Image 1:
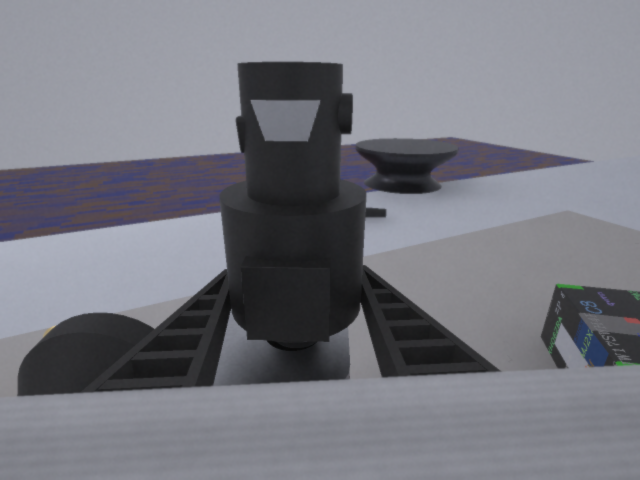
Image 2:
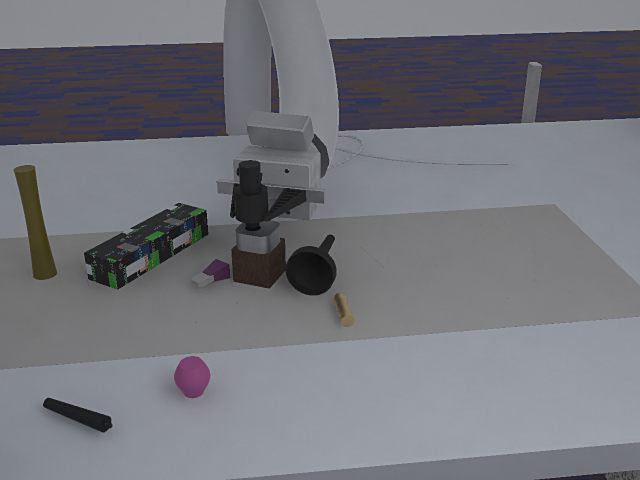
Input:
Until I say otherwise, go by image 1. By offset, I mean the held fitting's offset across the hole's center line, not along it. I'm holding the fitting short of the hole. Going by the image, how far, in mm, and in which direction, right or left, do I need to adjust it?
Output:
1.1 mm, left
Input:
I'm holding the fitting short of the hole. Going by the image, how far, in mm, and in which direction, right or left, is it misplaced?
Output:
1.1 mm, right
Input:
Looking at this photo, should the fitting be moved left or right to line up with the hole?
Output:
It should be moved left.
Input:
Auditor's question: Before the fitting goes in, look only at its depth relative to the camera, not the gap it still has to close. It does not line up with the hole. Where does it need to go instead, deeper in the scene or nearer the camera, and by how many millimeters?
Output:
Deeper in the scene, 2.2 mm
